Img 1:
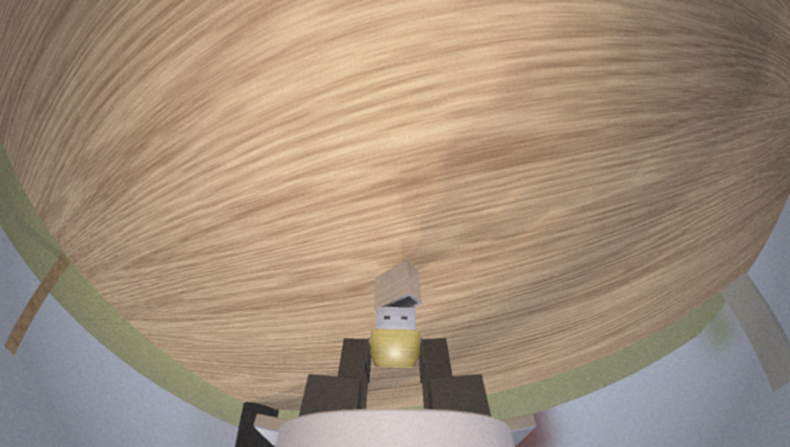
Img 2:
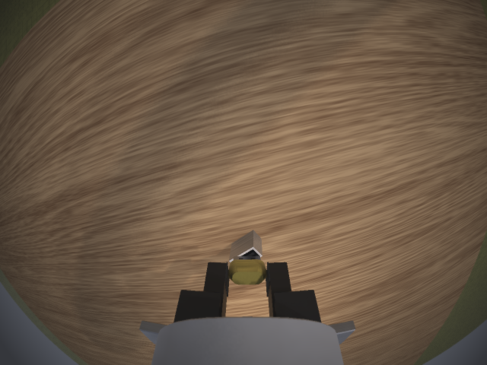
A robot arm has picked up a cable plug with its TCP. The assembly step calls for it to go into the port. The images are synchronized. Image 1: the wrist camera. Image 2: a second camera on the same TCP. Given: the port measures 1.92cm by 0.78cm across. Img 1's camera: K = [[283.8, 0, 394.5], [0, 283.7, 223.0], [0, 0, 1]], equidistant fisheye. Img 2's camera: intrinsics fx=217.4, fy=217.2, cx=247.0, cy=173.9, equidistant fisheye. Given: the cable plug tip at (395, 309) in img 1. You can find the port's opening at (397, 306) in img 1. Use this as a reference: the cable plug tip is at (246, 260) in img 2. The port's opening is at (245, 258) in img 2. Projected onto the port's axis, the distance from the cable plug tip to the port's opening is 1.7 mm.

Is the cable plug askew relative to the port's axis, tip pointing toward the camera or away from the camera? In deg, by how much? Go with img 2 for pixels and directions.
Away, 19 degrees

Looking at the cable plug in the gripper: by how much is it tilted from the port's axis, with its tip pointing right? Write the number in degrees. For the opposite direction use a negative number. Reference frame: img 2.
-2

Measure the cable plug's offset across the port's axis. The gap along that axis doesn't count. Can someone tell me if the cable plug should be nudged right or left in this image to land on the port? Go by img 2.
It should be nudged left.

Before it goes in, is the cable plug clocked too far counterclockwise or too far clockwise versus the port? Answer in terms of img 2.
clockwise

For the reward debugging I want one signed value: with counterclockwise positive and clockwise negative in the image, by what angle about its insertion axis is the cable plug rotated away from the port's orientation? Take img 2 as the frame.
-38°
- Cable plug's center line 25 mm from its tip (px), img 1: (394, 358)
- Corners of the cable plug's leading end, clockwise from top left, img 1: (376, 306), (415, 307), (414, 311), (377, 310)
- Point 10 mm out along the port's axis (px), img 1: (398, 323)
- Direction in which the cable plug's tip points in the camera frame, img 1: [0.02, -0.84, 0.55]
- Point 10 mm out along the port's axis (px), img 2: (245, 267)
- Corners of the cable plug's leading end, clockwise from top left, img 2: (233, 256), (260, 255), (259, 265), (233, 265)
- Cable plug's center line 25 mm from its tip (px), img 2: (247, 275)
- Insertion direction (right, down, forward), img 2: [0.03, -0.31, 0.95]
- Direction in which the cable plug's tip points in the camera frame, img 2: [-0.02, 0.02, 1.00]
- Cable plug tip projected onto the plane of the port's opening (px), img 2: (246, 259)
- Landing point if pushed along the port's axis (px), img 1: (395, 306)
